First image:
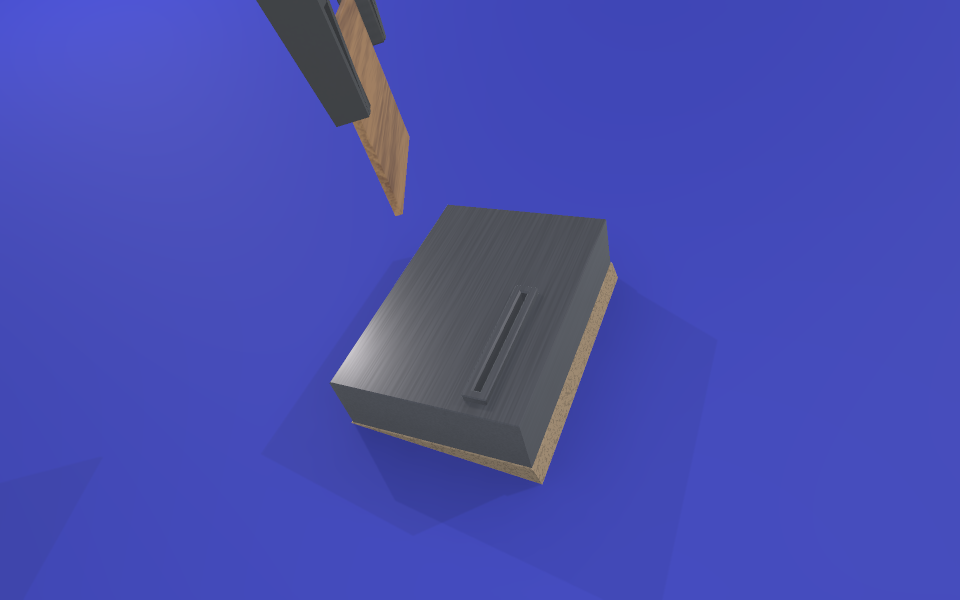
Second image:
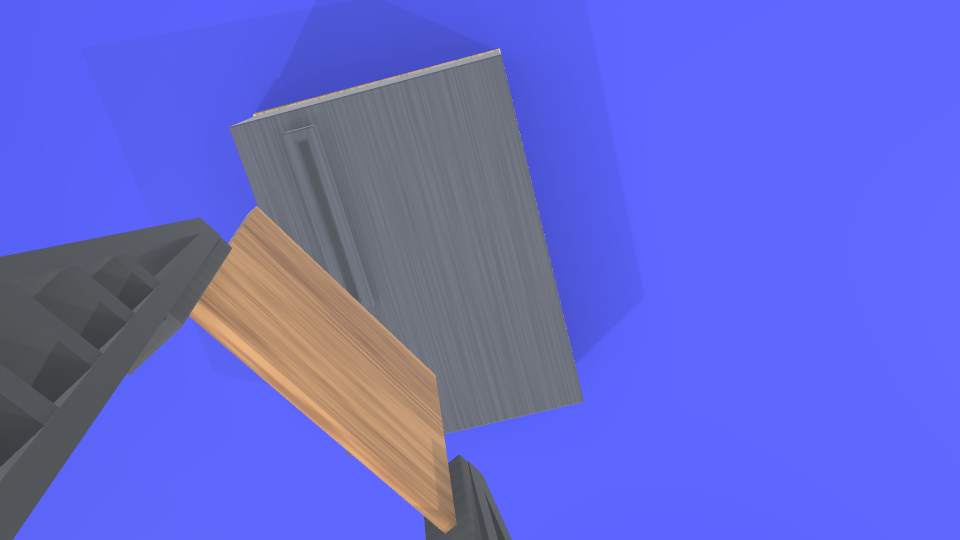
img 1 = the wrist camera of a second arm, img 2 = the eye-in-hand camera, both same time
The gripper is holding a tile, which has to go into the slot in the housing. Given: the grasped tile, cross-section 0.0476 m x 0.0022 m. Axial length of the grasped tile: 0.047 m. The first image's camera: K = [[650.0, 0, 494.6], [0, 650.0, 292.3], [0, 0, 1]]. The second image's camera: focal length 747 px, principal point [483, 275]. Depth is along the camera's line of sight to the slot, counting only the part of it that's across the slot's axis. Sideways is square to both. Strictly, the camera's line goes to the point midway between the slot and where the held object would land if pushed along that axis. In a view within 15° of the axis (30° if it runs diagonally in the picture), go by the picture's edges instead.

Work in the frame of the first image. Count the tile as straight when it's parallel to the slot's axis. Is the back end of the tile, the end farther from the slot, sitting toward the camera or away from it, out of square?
Away from it
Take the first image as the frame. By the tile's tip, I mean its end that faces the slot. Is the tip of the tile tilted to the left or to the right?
The tip is tilted to the right.
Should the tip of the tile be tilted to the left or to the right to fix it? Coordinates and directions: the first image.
The tip should be tilted to the left.
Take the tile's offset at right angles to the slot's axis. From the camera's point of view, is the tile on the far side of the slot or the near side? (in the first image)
The far side
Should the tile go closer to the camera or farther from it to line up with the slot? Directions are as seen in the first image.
Closer
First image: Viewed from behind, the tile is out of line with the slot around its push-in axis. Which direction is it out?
Counterclockwise
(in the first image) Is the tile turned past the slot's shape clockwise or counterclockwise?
counterclockwise
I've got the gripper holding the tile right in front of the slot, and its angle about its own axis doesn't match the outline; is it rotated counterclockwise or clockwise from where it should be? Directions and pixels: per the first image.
It's rotated 27° counterclockwise from where it should be.
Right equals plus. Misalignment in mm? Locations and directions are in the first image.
-14 mm
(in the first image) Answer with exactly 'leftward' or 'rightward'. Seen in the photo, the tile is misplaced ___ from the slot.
leftward
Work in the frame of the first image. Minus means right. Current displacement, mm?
14 mm
